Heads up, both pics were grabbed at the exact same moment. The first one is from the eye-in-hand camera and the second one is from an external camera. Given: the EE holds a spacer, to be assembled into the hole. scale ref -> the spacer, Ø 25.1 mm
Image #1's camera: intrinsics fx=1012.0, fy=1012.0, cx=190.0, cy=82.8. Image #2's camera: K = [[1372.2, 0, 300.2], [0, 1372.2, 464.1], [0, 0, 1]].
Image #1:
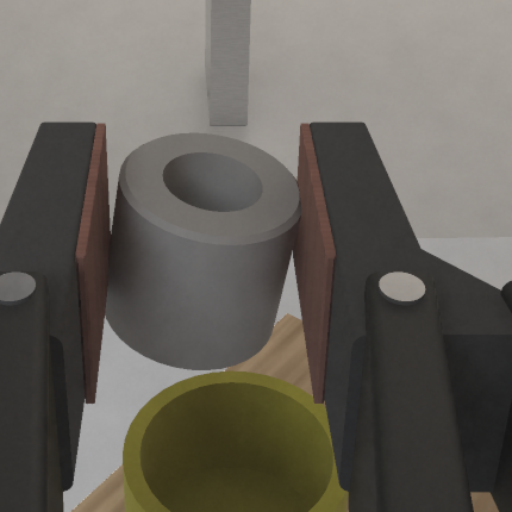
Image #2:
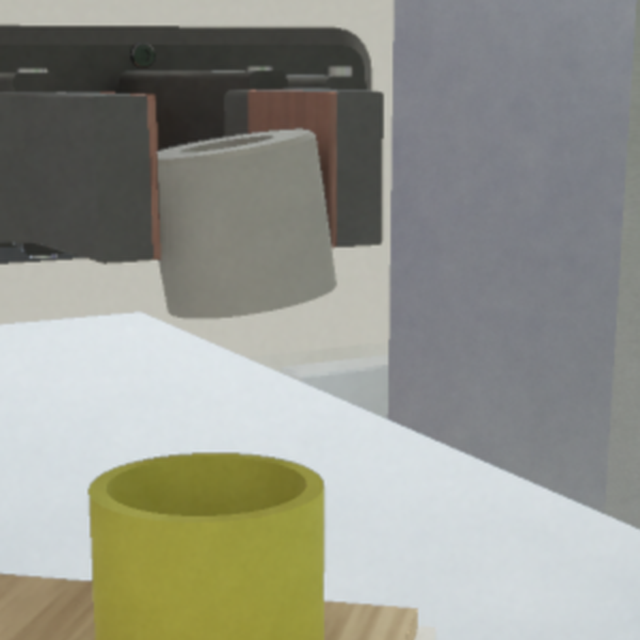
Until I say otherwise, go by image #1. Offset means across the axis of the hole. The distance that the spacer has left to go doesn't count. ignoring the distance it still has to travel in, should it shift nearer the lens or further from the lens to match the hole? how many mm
nearer the lens, 0.9 mm

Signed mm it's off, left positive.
7.4 mm

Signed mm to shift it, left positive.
-7.4 mm

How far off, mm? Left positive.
7.4 mm

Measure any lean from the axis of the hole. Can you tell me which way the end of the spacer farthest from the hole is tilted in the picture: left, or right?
Right

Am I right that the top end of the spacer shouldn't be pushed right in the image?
Yes

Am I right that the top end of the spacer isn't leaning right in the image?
No

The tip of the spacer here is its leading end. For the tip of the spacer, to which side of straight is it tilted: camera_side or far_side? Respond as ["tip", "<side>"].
["tip", "far_side"]

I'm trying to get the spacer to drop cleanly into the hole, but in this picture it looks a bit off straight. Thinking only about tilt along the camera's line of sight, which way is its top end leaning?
Toward the camera
